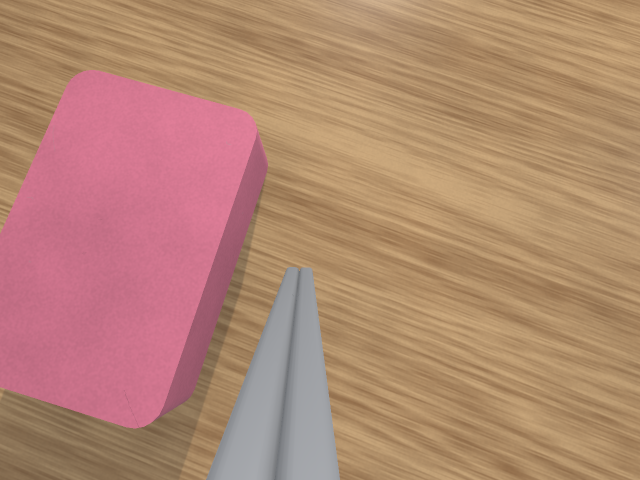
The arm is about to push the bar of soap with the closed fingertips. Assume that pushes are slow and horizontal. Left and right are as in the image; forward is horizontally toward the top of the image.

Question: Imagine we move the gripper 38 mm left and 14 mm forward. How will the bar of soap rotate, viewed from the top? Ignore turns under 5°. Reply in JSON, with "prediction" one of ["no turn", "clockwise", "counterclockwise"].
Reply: {"prediction": "counterclockwise"}
